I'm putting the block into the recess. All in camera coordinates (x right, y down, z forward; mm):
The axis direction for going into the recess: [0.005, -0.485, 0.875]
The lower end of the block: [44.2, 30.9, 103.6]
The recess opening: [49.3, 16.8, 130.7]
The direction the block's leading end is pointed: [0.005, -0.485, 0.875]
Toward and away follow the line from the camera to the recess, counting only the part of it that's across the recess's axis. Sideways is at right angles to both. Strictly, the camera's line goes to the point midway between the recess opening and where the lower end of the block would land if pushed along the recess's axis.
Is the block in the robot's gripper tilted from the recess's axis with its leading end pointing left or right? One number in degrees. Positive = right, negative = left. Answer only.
0
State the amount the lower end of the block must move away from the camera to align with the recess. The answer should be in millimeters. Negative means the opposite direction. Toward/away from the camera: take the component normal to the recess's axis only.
3
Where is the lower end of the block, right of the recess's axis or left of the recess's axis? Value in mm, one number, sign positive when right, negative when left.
-4
